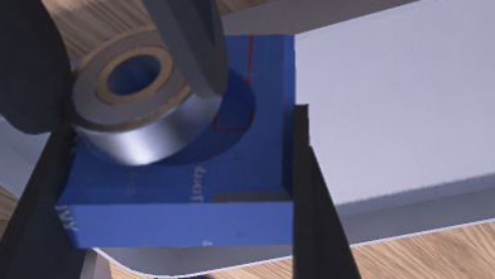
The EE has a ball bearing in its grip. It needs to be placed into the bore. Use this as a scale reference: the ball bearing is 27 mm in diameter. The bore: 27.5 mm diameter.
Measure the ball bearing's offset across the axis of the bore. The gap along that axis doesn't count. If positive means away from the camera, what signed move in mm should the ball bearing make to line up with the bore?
+2.9 mm

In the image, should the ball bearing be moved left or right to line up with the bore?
Right

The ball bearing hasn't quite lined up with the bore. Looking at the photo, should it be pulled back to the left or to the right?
It should be pulled back to the right.

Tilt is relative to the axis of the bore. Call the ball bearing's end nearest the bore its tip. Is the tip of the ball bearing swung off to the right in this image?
Yes.

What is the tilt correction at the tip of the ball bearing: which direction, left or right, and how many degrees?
Left, 11.6°

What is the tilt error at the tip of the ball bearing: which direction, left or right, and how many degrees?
Right, 11.6°
